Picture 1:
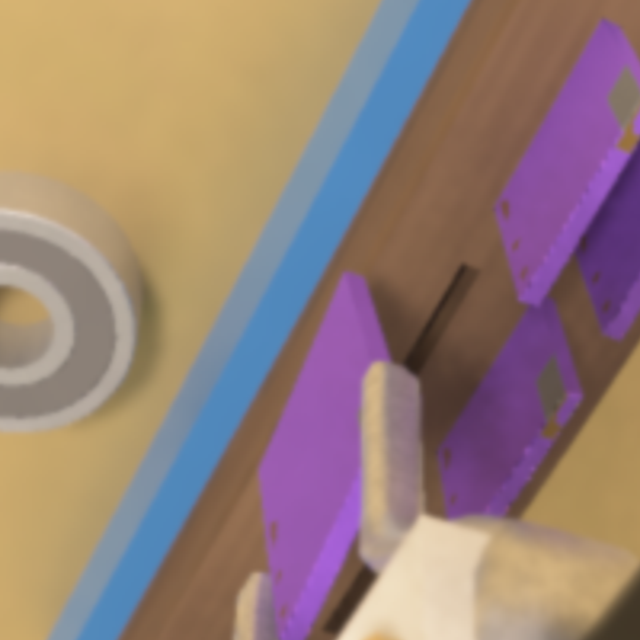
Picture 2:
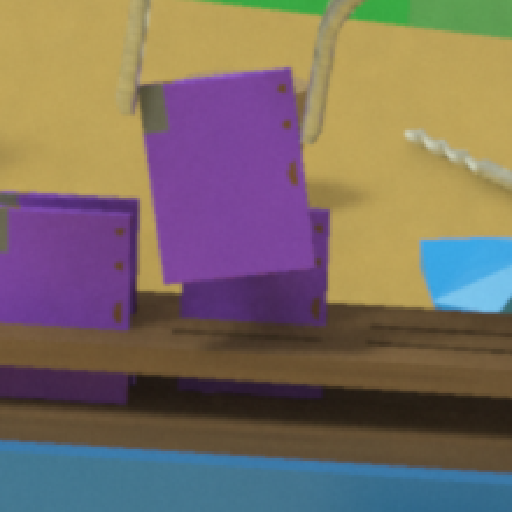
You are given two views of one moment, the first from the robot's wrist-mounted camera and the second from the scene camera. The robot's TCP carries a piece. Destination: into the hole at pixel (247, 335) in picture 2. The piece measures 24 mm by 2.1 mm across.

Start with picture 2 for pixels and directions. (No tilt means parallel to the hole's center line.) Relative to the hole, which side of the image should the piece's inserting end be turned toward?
Left
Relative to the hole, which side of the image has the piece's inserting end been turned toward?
Right
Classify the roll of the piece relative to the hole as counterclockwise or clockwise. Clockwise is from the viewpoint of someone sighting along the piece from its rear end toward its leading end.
counterclockwise
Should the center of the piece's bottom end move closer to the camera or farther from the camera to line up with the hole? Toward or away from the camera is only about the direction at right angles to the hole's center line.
farther
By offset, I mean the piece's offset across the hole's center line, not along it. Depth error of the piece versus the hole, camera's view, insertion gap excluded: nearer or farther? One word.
nearer
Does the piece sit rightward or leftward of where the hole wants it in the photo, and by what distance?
Leftward, 2 mm
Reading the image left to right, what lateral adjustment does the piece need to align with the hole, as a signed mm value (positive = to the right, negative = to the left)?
+2 mm
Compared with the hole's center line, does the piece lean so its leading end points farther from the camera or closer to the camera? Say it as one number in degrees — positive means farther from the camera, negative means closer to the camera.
-1
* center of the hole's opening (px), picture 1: [421, 351]
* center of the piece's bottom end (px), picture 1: [310, 375]
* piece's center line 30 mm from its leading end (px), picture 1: [339, 525]
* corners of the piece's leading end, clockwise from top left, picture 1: [344, 270], [363, 276], [277, 474], [258, 468]
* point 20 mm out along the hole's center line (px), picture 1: [436, 457]
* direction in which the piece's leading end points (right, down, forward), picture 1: [-0.05, -0.25, 0.97]
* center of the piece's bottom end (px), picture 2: [239, 275]
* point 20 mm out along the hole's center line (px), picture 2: [251, 216]
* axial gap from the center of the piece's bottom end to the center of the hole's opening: 14 mm
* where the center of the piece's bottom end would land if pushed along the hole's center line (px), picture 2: [236, 361]
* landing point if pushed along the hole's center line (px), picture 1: [307, 304]
